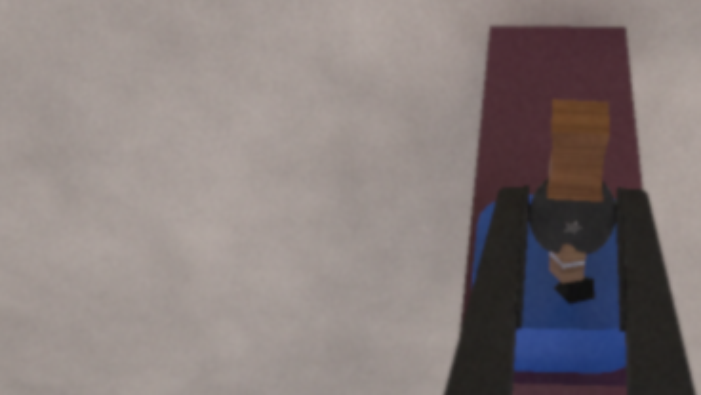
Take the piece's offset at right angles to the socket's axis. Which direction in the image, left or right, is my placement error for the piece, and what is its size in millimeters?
Left, 1.5 mm

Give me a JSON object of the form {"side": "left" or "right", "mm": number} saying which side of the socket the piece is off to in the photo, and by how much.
{"side": "left", "mm": 1.5}

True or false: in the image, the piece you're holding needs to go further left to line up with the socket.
False

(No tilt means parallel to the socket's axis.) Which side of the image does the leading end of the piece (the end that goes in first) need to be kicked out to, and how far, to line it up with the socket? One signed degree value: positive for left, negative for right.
-2°

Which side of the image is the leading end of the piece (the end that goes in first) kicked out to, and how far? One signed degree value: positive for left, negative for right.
2°

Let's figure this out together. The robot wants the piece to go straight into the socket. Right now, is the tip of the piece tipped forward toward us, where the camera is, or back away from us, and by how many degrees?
Forward toward us, 3 degrees.

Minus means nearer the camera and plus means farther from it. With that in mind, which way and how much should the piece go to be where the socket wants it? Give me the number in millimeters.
+1.0 mm
